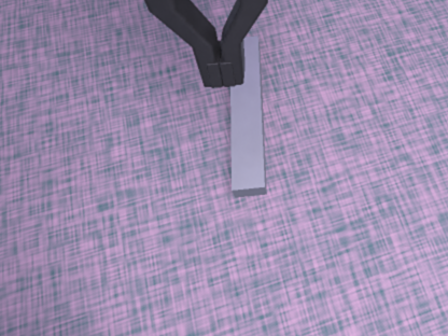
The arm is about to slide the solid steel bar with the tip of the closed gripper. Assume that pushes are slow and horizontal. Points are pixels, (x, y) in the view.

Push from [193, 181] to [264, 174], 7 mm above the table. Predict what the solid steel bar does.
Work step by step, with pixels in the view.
In the view, it goes mostly right.
The center of mass is at [247, 111].
The push's line passes below the center of mass.
Pushing right, below the center of mass, turns it counterclockwise.
Answer: It slides, and turns counterclockwise by about 25° (seen from above).
